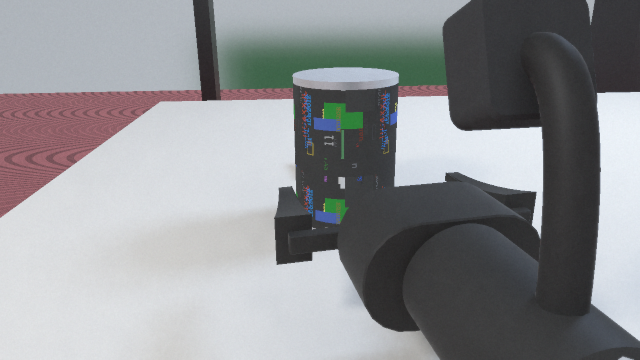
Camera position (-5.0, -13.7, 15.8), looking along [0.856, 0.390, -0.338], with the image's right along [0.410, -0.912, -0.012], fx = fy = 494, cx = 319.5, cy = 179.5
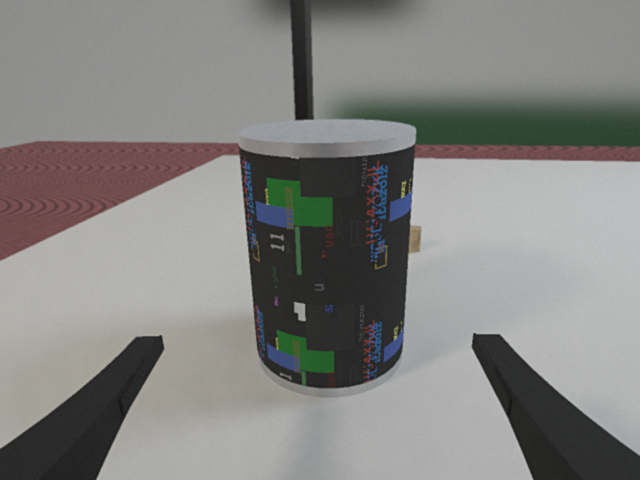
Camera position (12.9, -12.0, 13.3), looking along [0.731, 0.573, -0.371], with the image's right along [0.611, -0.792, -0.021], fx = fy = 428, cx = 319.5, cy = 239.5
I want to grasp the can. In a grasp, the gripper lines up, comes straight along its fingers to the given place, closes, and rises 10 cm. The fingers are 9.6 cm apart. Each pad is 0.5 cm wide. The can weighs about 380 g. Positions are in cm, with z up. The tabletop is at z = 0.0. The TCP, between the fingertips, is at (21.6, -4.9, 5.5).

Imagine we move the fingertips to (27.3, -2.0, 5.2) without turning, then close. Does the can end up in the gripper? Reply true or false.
true
